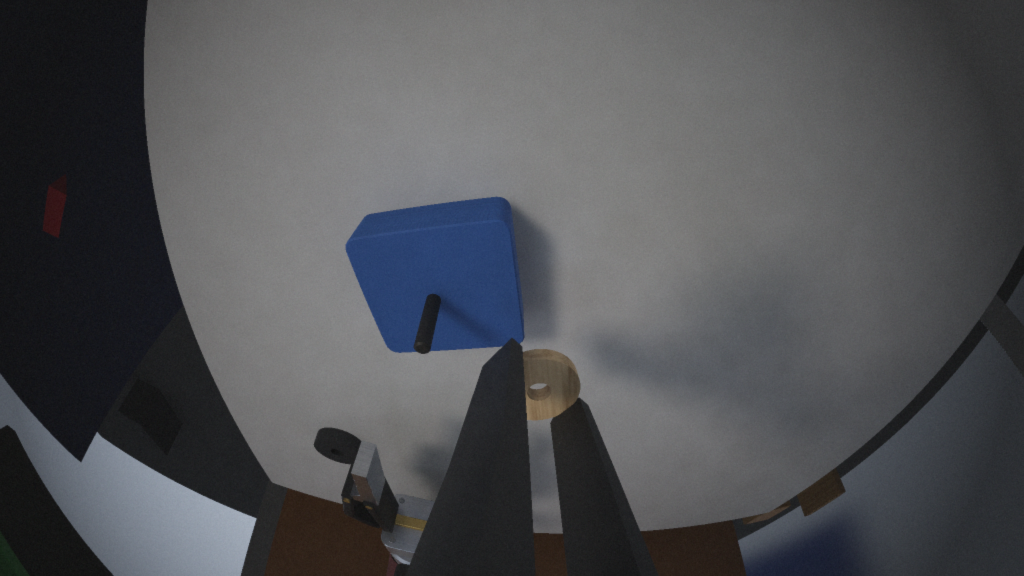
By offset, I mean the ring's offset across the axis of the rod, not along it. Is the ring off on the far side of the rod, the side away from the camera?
Yes
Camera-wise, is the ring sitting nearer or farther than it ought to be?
farther
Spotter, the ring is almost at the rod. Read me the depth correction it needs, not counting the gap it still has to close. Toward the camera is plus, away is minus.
+7.8 mm
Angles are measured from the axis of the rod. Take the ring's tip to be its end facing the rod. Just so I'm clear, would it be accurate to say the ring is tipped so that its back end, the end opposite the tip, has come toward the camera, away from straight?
Yes
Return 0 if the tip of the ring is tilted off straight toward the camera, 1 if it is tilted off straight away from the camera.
1
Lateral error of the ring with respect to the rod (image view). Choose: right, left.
Right
